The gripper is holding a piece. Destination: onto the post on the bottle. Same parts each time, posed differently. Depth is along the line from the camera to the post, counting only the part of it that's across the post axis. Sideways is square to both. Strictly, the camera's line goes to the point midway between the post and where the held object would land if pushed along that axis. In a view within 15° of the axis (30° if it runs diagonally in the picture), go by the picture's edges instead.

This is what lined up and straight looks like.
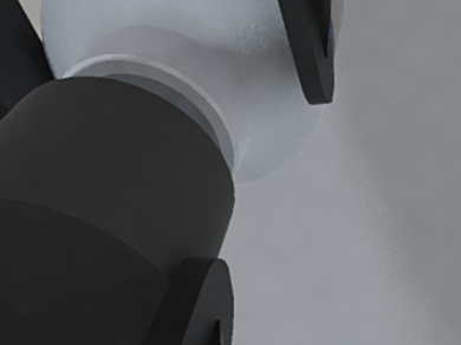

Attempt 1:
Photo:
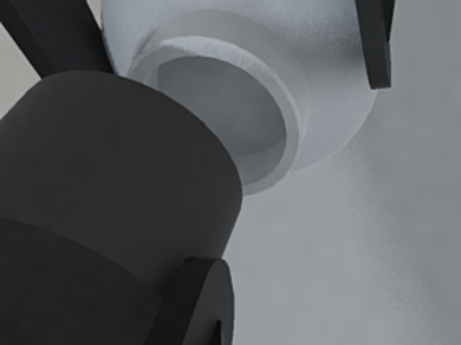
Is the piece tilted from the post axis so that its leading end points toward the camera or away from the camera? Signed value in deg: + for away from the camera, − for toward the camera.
-7
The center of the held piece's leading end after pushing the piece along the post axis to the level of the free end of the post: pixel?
(160,126)
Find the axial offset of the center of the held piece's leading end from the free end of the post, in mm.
13.2 mm
